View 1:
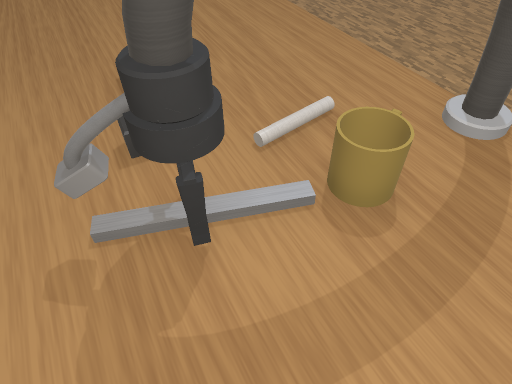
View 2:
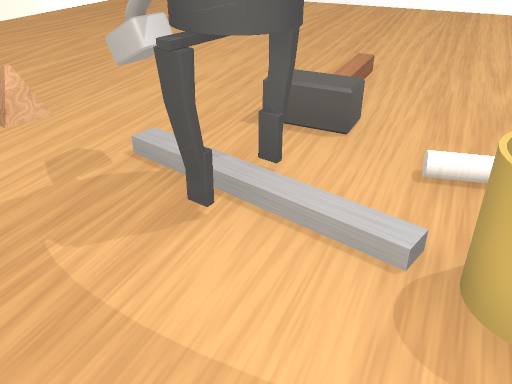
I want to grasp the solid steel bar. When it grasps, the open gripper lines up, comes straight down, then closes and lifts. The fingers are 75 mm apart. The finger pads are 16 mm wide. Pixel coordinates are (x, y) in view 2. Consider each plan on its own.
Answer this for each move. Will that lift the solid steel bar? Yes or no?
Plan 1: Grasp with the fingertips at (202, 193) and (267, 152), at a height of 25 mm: No
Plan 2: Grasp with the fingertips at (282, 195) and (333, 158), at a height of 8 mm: No
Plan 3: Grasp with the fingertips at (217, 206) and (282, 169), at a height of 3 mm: Yes
